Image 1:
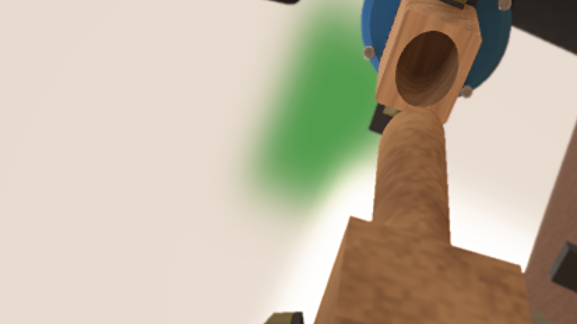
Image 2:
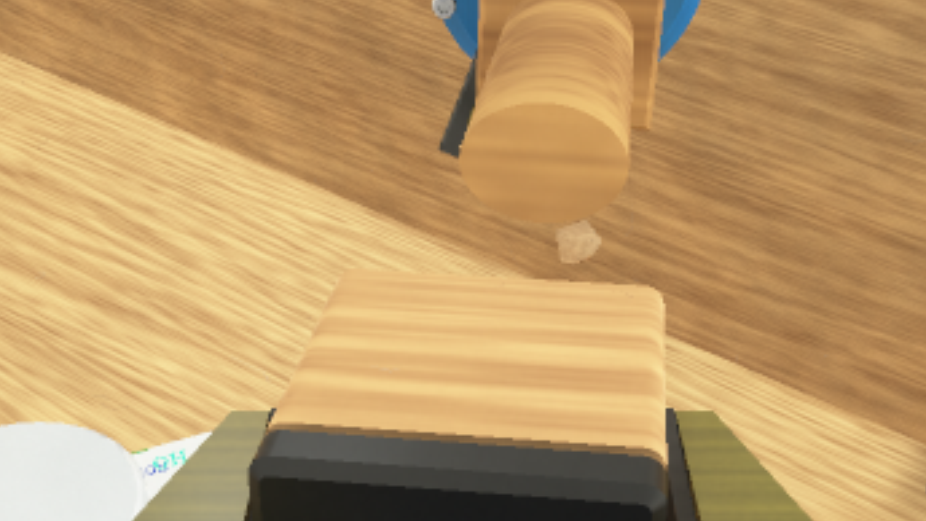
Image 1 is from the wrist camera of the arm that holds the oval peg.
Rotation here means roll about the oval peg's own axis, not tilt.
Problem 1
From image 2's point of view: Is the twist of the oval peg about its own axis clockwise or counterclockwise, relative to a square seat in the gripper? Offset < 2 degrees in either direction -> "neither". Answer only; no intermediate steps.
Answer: counterclockwise
